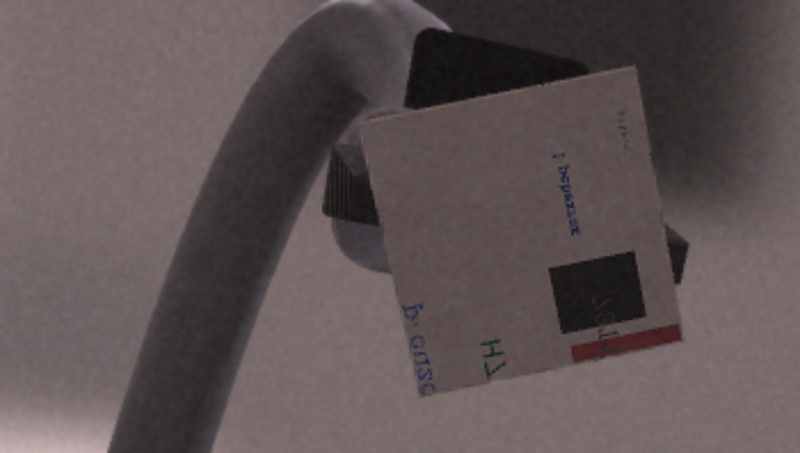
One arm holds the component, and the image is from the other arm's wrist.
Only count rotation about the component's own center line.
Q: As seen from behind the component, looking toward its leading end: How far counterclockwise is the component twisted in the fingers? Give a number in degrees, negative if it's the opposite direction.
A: -22.6
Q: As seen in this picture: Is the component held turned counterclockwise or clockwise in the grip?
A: Counterclockwise
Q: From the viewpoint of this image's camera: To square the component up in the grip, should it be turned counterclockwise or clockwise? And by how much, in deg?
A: Clockwise, 22.6°
